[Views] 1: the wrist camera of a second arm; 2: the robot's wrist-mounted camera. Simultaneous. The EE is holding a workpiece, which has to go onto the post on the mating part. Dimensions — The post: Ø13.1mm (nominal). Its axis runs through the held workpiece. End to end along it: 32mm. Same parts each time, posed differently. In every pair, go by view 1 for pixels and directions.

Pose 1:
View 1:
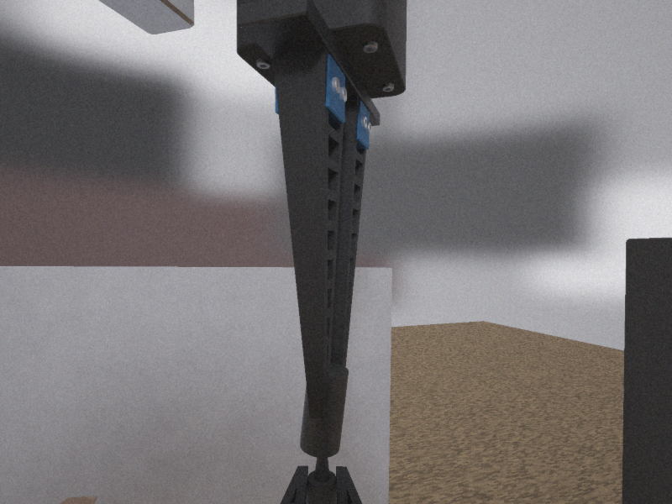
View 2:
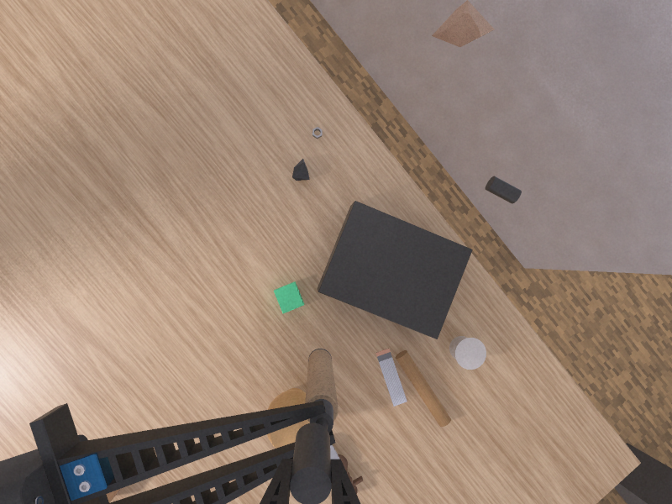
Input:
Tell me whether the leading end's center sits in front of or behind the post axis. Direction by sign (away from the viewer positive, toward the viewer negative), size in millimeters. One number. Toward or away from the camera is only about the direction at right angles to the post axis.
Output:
-4.2
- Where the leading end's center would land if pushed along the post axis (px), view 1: (319, 456)
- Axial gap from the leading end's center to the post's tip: 4.2 mm

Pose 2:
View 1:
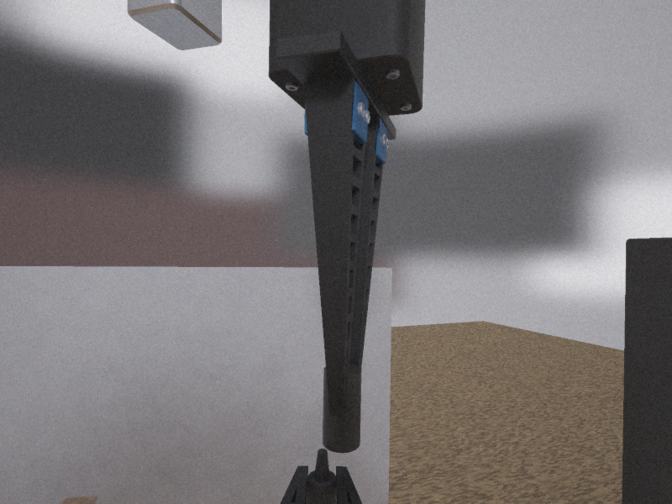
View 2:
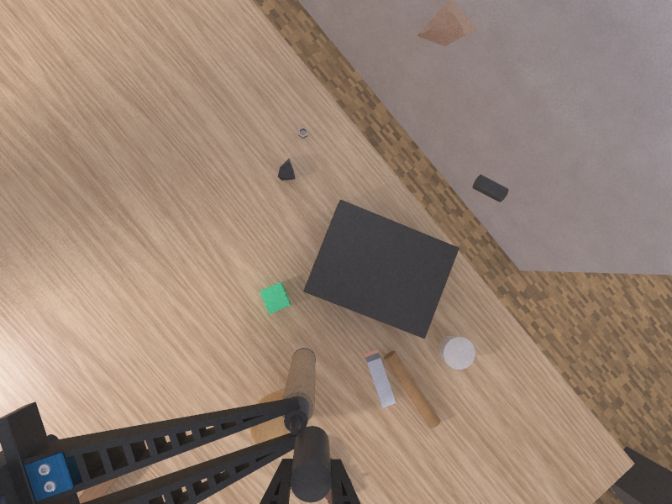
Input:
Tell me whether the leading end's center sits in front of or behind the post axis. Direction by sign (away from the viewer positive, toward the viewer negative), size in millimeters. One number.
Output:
6.3
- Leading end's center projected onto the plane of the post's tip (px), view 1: (341, 443)
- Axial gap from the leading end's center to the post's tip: 0.2 mm

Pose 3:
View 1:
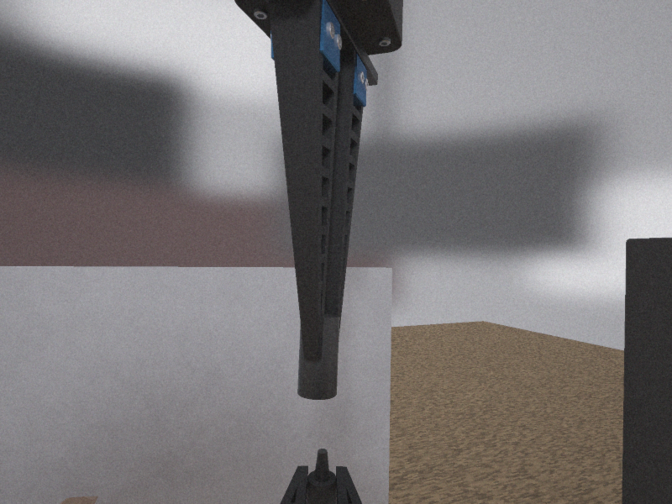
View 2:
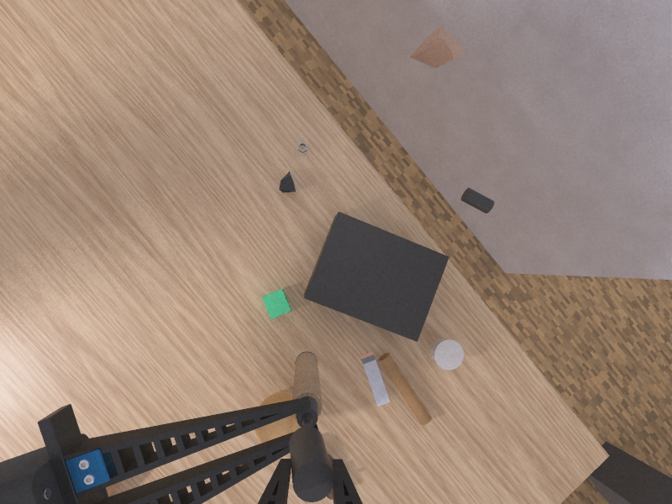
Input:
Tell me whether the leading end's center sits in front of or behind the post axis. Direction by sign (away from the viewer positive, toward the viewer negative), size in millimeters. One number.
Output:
0.3
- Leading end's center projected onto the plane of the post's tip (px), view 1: (315, 450)
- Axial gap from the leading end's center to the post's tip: 23.7 mm

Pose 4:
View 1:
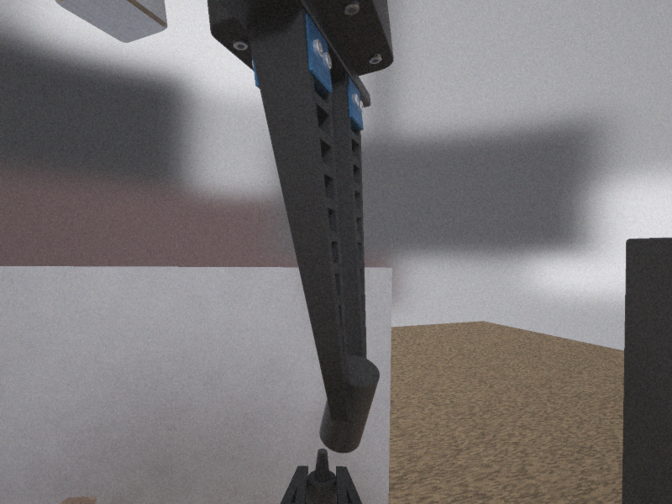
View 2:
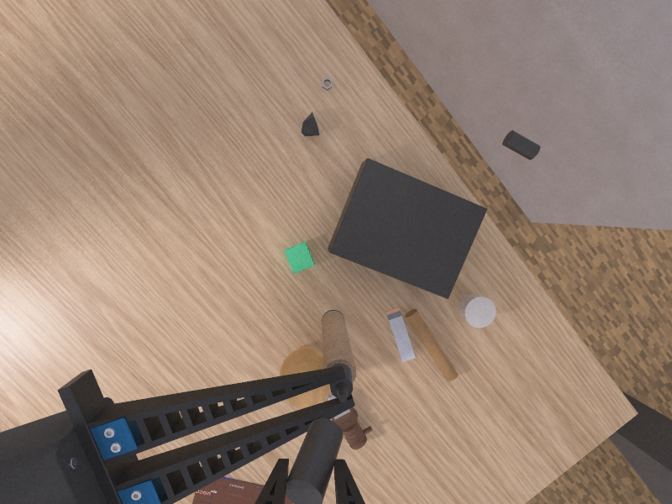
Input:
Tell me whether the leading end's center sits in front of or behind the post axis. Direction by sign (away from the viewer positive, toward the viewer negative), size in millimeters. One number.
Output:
-10.7
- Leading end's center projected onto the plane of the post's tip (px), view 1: (339, 466)
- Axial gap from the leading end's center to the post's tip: 12.1 mm

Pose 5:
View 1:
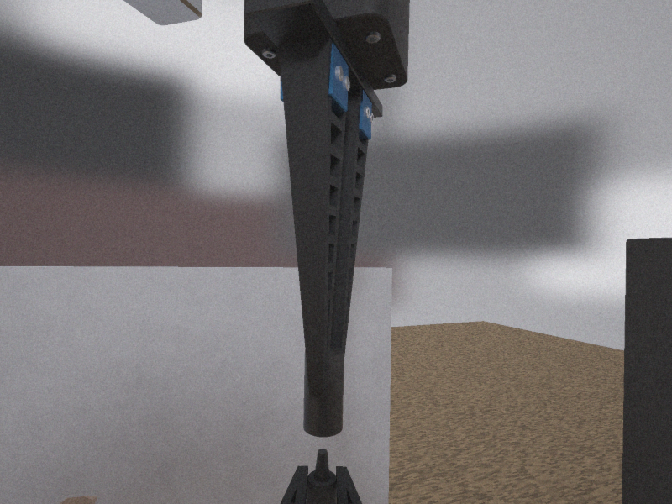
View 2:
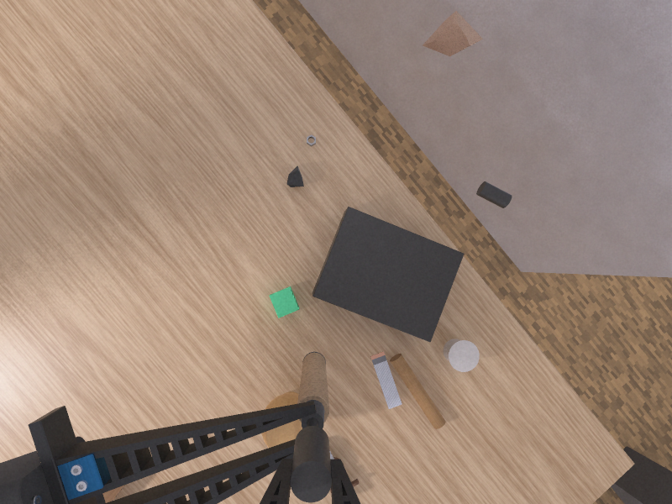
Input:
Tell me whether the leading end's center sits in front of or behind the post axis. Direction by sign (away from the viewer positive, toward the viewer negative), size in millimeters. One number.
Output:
0.0
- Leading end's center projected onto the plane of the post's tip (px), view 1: (322, 451)
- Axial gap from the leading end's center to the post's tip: 9.7 mm

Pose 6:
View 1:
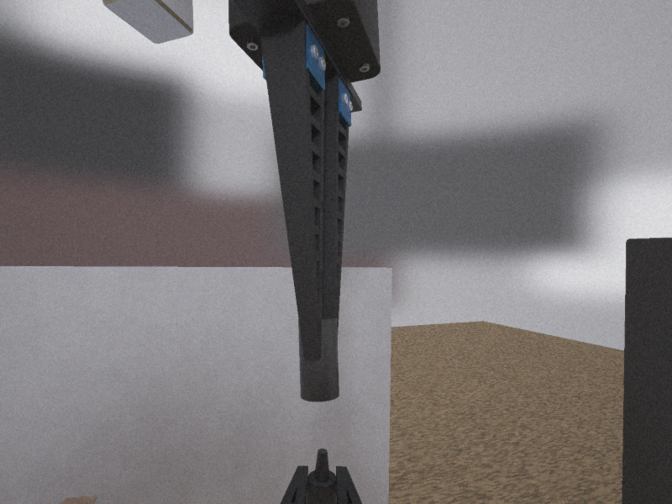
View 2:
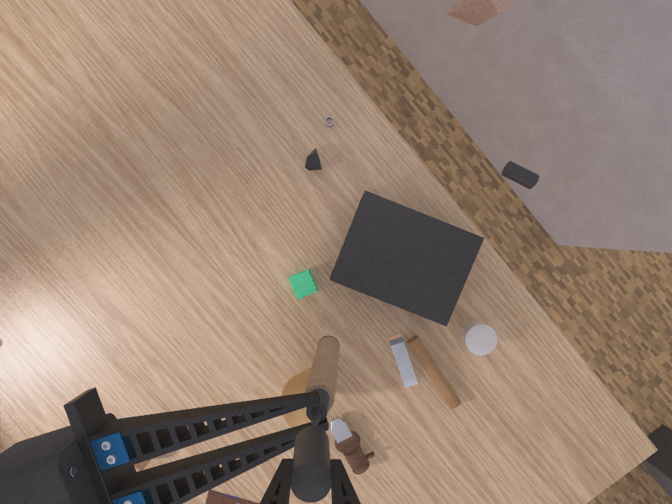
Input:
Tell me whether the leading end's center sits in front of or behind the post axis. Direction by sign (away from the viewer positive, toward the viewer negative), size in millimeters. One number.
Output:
1.3
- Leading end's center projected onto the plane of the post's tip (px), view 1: (318, 449)
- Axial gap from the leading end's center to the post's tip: 22.3 mm
